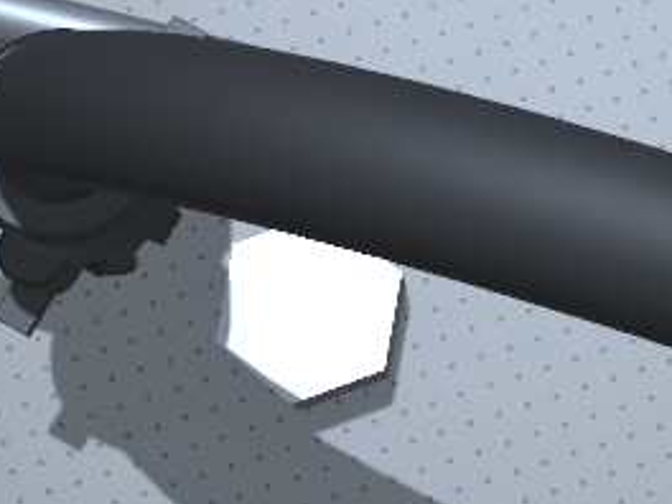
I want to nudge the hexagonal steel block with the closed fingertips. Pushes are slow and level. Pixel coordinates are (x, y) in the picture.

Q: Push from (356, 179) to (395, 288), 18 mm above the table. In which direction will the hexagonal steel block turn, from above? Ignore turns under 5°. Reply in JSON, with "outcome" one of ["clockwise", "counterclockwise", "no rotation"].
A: {"outcome": "clockwise"}
